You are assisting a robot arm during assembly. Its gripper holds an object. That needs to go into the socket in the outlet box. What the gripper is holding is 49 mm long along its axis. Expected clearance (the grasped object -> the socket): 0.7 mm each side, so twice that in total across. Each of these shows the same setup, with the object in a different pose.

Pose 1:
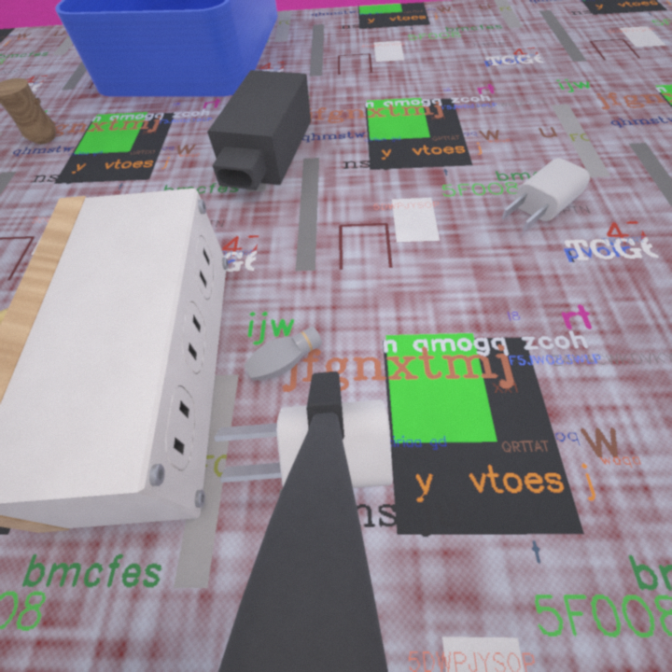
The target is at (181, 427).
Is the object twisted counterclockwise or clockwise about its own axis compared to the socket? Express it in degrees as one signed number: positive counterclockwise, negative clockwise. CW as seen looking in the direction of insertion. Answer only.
42
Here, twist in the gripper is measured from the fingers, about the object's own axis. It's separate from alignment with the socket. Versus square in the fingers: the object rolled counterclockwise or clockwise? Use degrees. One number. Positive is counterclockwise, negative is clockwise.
0
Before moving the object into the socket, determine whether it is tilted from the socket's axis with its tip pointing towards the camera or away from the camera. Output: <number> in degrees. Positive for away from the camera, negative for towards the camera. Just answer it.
0
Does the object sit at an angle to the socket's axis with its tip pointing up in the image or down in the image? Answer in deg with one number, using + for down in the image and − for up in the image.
0
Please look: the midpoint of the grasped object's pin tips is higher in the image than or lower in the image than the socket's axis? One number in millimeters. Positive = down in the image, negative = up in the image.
9.3

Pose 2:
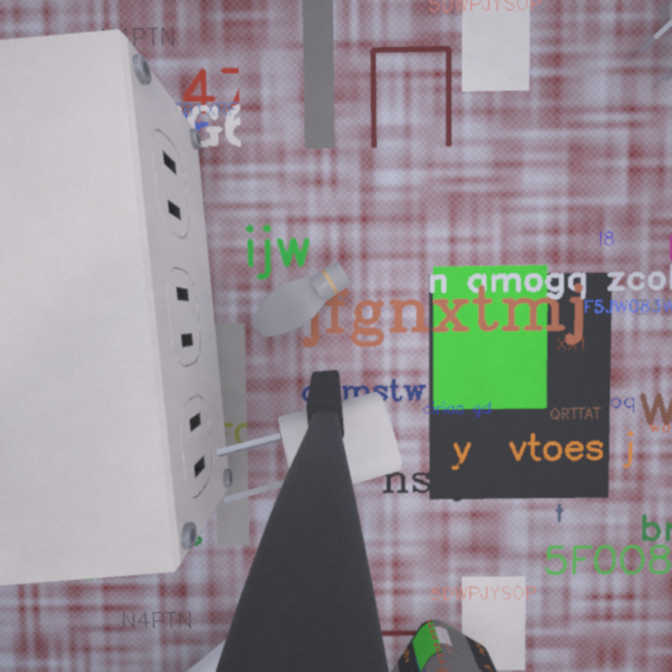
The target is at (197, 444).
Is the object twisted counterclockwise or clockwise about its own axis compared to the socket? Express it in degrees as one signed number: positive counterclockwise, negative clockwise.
-23
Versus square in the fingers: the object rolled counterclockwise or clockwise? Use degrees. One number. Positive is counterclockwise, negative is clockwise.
-31
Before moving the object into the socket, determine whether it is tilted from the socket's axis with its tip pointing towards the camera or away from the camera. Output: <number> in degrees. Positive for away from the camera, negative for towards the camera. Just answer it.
-8
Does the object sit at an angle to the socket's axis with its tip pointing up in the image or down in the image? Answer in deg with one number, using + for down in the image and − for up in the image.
10
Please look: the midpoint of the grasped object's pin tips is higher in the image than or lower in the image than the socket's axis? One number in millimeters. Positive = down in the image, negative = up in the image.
9.2

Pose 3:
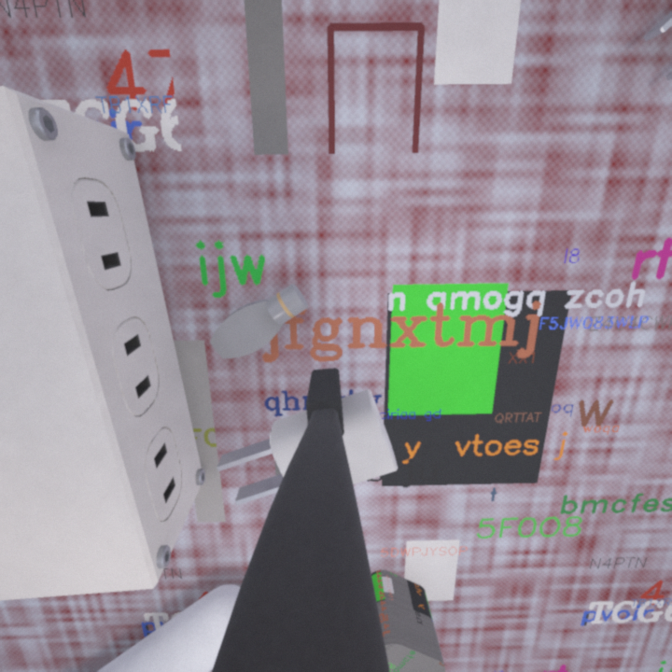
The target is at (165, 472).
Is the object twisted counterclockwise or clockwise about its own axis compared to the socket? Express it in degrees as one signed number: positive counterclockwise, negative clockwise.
-1
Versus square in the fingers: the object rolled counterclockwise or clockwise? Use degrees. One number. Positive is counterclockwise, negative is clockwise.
7
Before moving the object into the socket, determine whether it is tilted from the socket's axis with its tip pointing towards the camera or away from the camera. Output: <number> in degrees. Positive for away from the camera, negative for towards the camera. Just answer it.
10
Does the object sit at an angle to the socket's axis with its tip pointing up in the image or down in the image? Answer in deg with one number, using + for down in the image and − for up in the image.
13
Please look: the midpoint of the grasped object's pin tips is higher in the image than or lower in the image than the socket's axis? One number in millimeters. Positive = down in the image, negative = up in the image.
3.6

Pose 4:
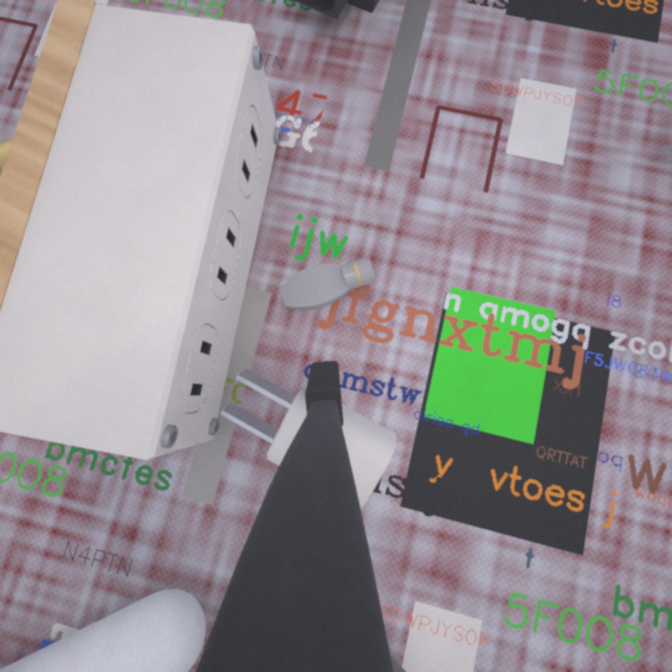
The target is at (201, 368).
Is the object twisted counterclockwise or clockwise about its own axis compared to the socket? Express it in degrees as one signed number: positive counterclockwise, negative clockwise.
23
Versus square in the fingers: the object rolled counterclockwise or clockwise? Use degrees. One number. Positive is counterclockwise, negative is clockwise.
0
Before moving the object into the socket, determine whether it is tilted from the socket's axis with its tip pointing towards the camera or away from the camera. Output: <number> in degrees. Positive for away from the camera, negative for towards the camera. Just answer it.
0
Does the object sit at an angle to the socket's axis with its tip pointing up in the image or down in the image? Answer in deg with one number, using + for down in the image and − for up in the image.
-18
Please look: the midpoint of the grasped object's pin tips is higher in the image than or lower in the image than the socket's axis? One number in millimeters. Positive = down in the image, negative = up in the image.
4.8

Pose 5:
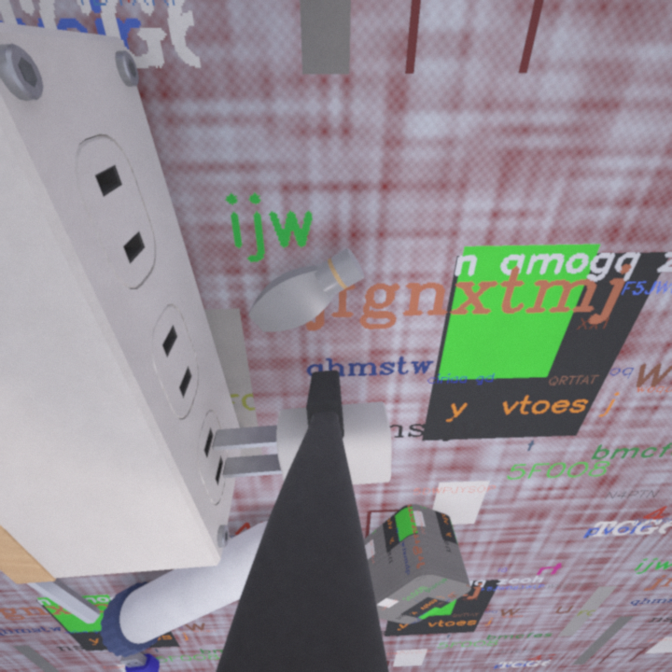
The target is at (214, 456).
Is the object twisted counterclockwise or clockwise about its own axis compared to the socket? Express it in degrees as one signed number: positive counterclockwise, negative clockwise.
0
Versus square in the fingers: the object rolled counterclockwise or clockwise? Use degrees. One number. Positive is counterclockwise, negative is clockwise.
25
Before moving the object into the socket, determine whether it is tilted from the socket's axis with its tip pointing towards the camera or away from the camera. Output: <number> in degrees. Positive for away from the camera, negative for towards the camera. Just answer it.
0
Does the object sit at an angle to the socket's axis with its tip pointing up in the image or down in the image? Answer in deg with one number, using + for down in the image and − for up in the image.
0
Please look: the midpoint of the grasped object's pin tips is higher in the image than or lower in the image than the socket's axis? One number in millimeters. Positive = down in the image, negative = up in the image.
-0.6

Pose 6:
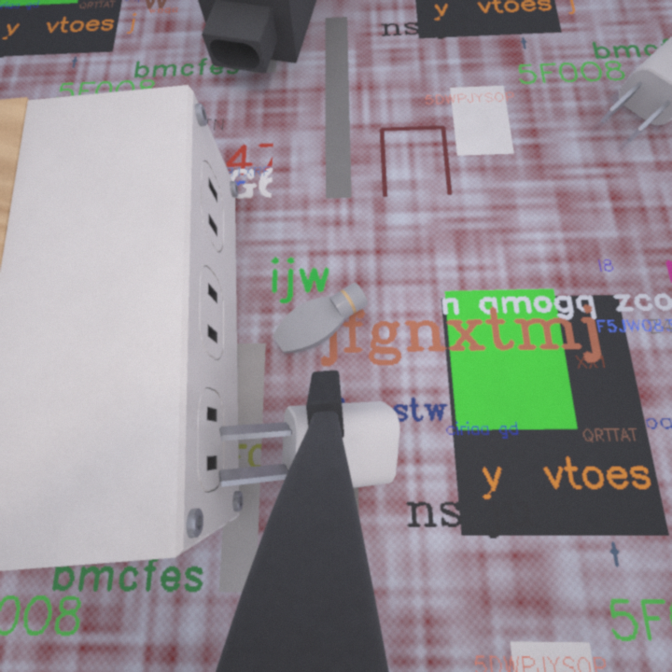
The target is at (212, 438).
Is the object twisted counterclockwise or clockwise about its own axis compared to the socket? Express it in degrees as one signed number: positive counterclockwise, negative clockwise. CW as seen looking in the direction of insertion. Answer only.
26
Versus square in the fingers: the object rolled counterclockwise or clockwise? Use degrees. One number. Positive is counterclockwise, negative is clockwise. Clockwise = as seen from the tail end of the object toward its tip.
1
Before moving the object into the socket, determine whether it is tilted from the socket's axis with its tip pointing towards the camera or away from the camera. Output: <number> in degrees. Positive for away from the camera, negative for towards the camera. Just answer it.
-21
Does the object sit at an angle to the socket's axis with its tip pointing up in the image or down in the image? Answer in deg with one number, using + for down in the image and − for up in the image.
0
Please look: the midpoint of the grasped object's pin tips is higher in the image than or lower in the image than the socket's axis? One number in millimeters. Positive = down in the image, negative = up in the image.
4.8

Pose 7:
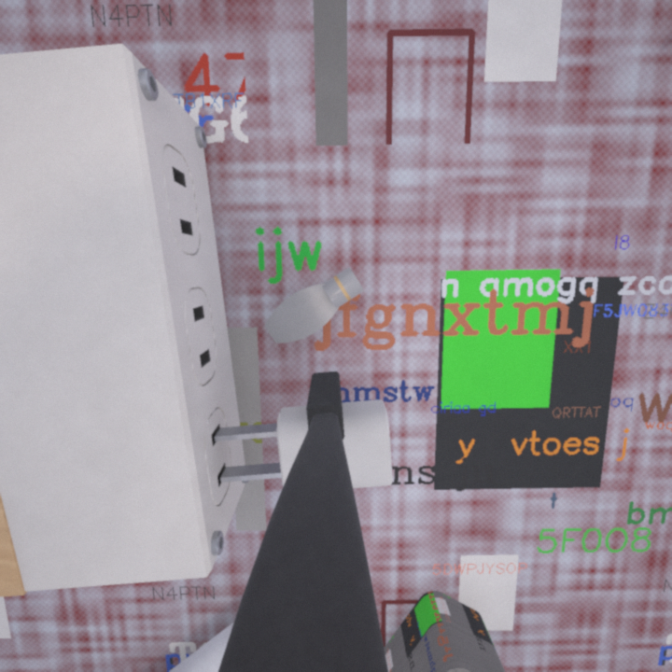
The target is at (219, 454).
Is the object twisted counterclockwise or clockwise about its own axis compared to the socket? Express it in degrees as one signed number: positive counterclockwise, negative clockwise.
0
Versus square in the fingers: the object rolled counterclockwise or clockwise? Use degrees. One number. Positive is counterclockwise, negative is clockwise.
0
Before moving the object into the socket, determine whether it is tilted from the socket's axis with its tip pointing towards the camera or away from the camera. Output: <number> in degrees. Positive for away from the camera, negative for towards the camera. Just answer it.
0
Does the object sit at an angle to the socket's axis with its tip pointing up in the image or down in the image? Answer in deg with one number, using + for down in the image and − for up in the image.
0
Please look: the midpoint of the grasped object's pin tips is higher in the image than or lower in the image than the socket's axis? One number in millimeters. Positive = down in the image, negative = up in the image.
0.0

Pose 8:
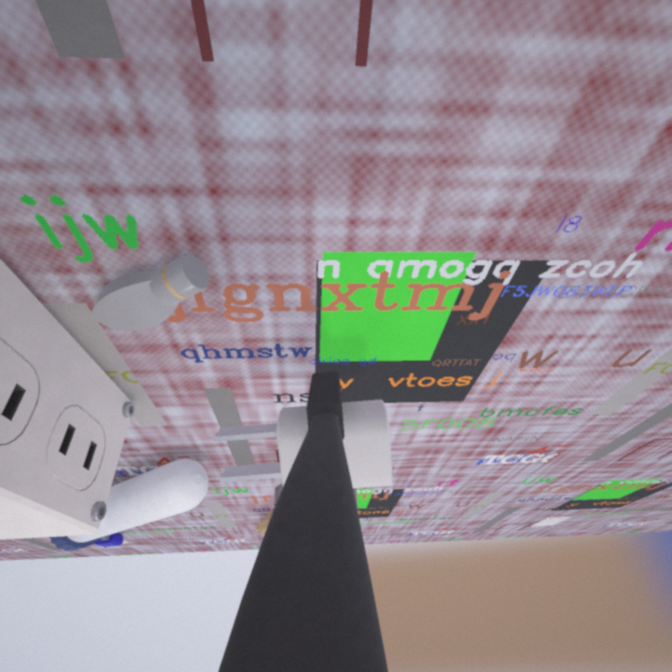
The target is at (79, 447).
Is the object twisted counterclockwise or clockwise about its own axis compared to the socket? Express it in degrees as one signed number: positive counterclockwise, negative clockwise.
-42
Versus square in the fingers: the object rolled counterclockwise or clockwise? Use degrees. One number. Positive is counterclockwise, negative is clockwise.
0
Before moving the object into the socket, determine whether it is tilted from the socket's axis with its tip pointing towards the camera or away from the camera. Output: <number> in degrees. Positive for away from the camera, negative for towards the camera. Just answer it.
1
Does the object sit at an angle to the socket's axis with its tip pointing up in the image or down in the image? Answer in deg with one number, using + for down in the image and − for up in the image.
1
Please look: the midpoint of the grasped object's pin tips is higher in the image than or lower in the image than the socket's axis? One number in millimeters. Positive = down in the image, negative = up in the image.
4.2
